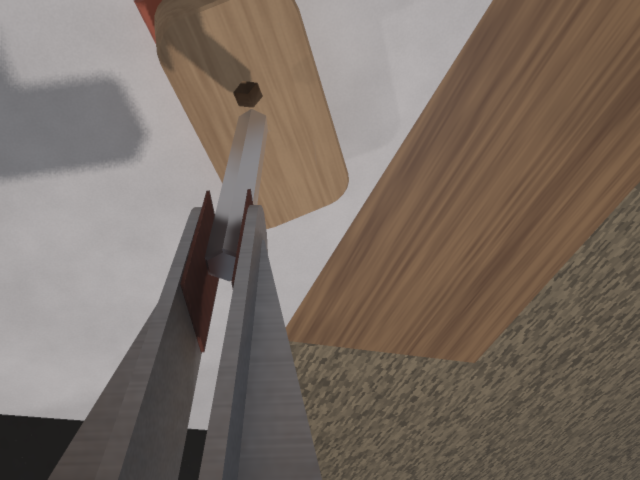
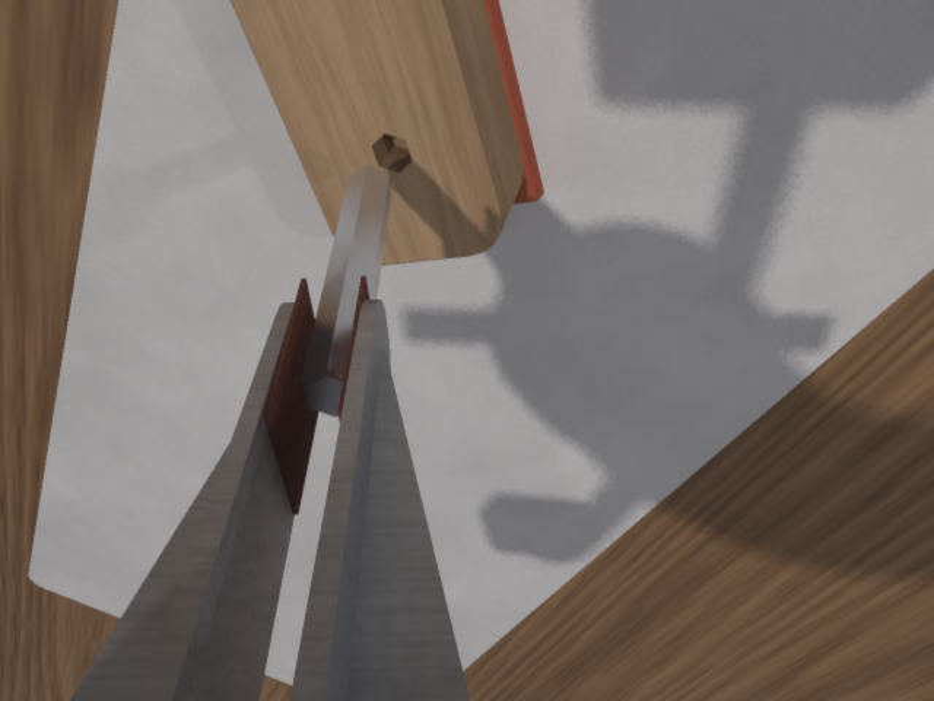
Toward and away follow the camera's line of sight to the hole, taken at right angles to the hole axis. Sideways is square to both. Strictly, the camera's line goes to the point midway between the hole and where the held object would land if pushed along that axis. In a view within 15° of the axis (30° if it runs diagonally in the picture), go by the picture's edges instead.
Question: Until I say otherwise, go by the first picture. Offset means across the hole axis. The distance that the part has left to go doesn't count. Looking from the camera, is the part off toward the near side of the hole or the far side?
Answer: Far side
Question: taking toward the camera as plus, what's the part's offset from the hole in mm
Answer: -1.1 mm
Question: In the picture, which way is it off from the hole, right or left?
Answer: left
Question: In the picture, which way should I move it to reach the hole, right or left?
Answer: right
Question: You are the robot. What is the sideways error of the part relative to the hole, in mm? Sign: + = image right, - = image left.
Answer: -1.6 mm
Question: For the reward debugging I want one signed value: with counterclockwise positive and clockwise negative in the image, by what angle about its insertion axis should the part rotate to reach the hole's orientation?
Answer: 14°
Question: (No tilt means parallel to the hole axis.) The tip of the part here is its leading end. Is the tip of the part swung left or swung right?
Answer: It's swung right.
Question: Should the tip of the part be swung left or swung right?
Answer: It should be swung left.
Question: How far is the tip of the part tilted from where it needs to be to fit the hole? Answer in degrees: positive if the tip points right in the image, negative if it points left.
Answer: +15°
